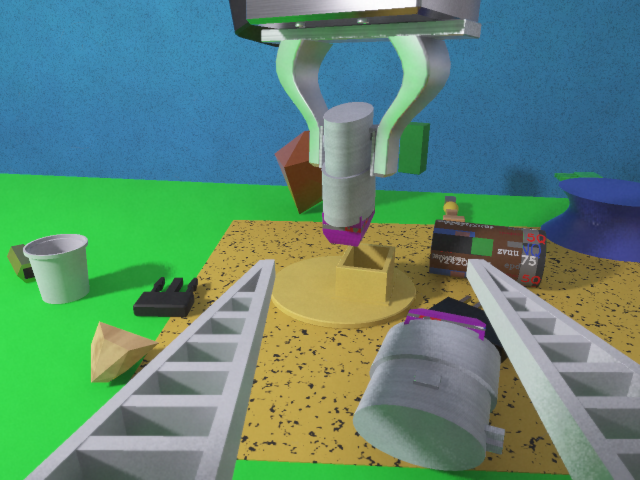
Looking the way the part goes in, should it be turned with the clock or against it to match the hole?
Against it

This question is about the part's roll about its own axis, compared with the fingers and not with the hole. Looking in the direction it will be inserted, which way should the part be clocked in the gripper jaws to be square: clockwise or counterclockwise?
Clockwise

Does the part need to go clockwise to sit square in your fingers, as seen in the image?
Yes

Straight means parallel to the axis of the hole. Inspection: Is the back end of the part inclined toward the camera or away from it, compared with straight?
The back end is inclined 7° toward the camera.

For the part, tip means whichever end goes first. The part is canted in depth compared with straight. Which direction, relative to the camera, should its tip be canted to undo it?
Toward the camera

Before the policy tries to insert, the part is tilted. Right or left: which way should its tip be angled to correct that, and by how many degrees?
Left, 2 degrees

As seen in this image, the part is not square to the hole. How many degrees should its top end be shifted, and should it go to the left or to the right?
2 degrees, to the right

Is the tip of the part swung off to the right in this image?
Yes.

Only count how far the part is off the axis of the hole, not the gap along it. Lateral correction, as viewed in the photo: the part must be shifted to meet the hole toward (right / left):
Right
